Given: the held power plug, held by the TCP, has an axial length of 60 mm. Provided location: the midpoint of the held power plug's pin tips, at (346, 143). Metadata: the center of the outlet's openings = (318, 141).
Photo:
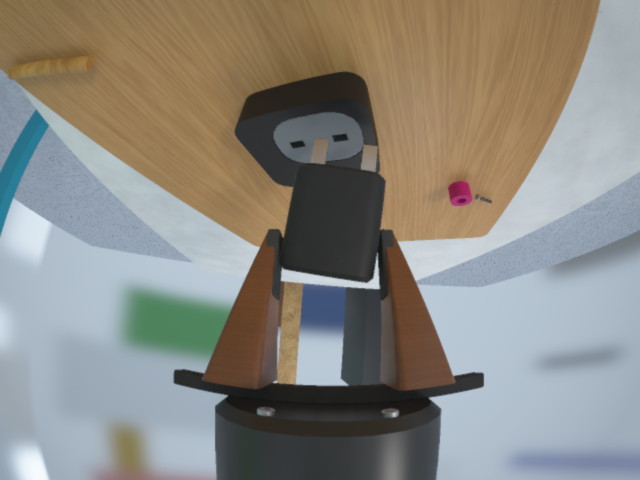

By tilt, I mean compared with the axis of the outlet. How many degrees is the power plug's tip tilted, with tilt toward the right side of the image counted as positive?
5.8°

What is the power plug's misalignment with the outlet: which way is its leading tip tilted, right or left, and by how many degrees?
Right, 5.8 degrees

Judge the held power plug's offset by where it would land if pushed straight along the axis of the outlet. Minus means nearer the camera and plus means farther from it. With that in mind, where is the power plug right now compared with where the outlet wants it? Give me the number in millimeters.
-8 mm

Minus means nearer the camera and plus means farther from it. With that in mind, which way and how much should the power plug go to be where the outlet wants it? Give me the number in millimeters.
+8 mm

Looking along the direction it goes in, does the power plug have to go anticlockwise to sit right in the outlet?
Yes

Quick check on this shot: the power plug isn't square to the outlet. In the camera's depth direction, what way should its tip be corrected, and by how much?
Away from the camera, 13.0°

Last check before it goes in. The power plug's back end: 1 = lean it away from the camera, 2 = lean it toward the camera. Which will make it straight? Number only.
2
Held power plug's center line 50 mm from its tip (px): (329, 253)
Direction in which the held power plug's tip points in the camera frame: [0.16, -0.98, 0.11]
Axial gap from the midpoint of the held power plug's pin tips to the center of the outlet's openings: 7 mm
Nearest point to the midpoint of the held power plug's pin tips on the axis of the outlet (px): (317, 151)
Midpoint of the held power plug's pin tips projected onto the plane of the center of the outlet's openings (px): (346, 132)
